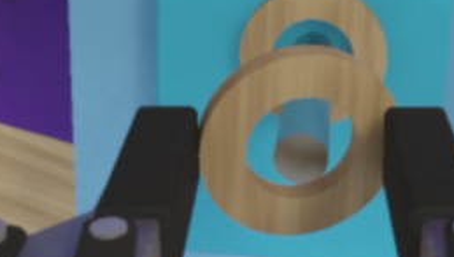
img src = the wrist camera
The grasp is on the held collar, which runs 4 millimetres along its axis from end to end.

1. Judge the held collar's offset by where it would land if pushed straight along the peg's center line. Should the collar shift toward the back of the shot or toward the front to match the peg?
Toward the back

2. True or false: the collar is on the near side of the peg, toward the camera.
True

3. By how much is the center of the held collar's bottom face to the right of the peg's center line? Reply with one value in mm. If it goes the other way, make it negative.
-1.1

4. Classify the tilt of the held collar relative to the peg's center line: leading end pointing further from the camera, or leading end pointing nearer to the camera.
Nearer

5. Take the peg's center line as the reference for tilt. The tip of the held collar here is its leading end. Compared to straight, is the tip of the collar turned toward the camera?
Yes

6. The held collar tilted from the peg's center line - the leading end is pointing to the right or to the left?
Left

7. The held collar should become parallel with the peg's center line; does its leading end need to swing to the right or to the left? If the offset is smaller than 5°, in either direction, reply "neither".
Right

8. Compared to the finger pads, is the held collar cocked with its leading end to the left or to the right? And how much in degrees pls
13° left

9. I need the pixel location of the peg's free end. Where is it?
[300, 159]

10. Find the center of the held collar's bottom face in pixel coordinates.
[297, 136]

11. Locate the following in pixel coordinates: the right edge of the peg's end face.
[328, 162]

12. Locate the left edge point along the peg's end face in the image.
[272, 155]

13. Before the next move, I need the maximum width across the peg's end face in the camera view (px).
56

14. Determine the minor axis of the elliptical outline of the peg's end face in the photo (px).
50

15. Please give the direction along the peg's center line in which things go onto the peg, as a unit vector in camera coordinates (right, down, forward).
[0.05, -0.33, 0.94]

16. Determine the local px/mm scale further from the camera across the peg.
4.8

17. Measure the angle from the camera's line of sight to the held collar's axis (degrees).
32

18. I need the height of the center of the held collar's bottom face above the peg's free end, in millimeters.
8.9

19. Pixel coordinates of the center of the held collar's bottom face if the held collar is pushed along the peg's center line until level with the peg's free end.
[300, 115]
